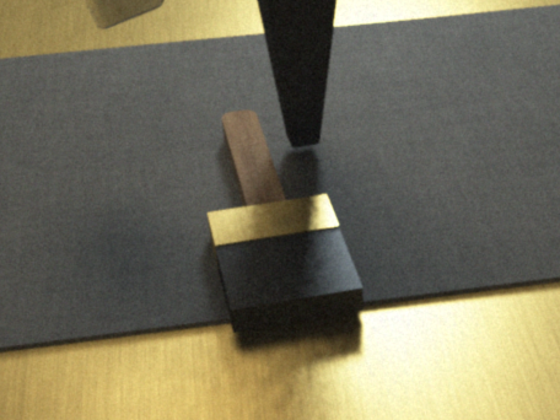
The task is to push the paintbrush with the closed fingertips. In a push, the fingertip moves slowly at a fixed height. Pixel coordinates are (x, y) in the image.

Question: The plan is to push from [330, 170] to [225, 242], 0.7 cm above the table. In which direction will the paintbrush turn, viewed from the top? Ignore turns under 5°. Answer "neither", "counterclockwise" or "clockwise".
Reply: counterclockwise
